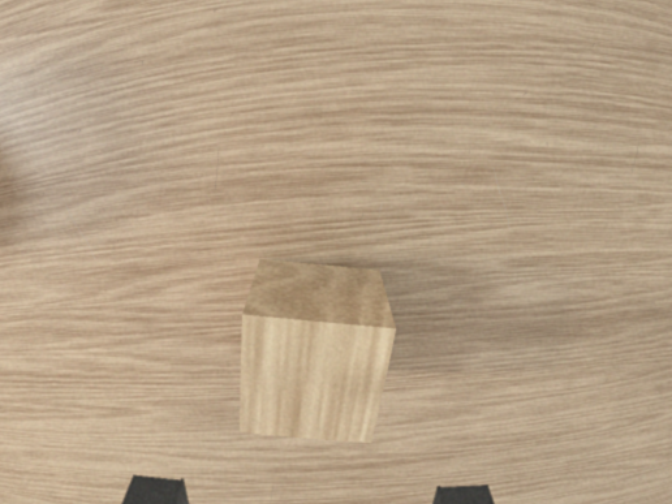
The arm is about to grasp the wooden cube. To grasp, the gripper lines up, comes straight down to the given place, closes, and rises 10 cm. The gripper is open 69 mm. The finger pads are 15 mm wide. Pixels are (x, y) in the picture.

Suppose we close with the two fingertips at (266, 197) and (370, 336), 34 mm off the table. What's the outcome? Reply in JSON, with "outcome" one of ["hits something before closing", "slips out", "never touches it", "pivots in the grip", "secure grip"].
{"outcome": "hits something before closing"}
